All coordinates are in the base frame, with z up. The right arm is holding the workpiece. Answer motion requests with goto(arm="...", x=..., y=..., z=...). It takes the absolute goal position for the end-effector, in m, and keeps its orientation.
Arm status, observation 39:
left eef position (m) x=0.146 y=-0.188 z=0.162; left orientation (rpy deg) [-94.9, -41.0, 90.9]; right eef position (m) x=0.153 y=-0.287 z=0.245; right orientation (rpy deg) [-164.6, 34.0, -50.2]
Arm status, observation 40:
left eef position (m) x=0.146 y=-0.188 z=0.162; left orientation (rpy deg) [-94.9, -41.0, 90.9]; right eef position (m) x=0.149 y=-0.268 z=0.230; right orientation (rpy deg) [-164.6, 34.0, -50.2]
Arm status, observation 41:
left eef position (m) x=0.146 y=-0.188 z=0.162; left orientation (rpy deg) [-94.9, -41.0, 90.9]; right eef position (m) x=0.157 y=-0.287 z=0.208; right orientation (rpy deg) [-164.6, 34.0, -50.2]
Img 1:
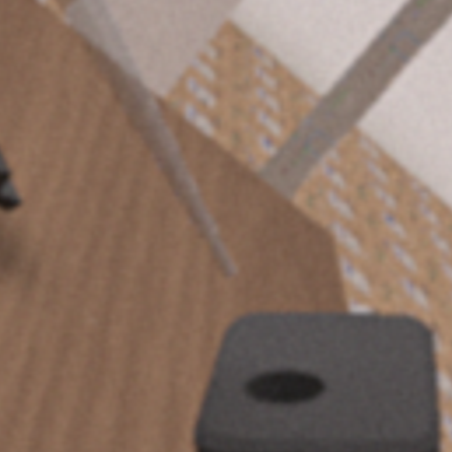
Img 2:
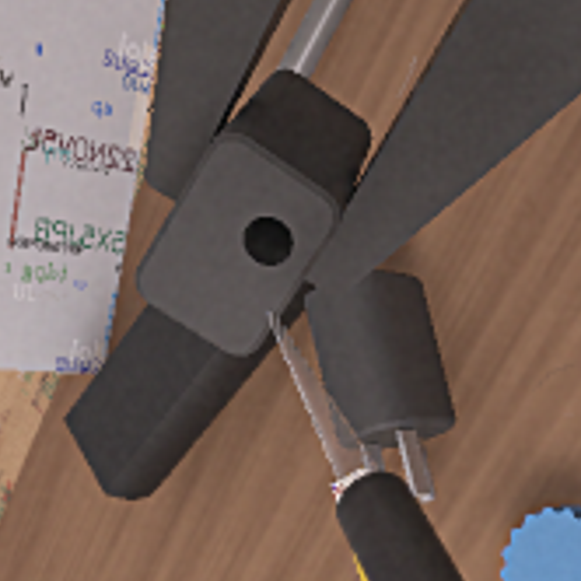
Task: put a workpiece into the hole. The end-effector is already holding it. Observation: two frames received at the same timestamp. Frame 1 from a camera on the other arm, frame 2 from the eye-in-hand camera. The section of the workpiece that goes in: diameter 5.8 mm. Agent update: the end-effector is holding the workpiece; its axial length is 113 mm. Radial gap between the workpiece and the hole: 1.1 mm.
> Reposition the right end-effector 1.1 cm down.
goto(arm="right", x=0.157, y=-0.287, z=0.197)
